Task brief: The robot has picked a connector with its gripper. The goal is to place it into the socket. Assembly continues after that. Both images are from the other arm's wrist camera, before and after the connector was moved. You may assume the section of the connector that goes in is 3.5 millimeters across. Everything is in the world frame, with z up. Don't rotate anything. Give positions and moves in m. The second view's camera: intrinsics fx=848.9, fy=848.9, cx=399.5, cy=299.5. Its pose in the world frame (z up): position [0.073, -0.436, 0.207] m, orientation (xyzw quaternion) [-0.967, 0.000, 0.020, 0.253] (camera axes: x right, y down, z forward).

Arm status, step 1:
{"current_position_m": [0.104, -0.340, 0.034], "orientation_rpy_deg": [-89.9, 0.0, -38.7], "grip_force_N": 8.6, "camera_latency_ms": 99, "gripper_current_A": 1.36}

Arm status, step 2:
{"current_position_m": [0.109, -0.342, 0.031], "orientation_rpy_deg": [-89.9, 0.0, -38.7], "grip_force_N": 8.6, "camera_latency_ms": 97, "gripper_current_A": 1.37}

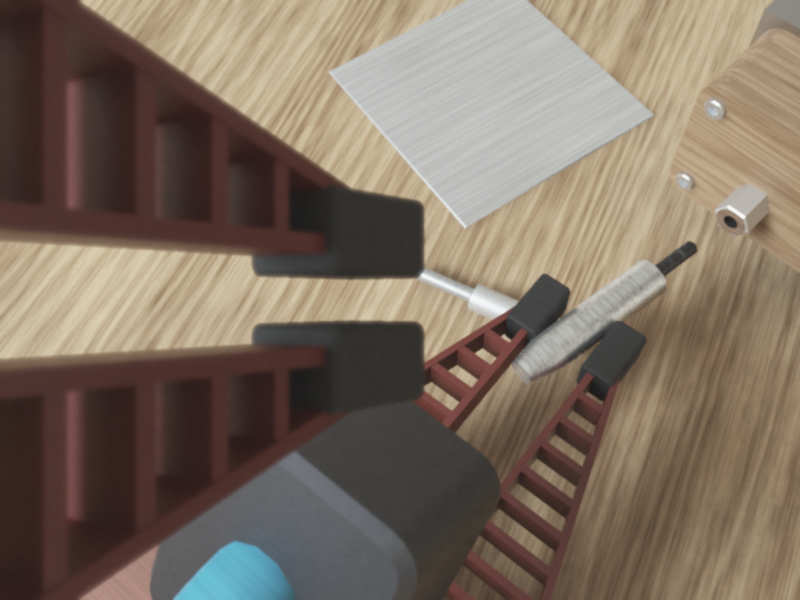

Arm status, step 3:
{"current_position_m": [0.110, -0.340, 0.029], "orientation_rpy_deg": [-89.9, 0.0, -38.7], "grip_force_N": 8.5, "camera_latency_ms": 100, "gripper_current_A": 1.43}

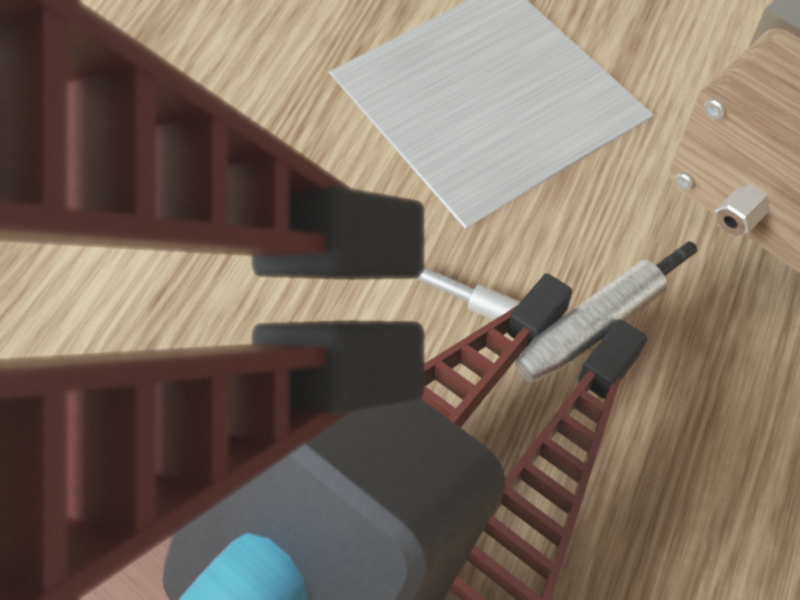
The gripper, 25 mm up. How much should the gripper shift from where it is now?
[0.000, 0.000, 0.025]
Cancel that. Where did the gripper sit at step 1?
[0.104, -0.340, 0.034]
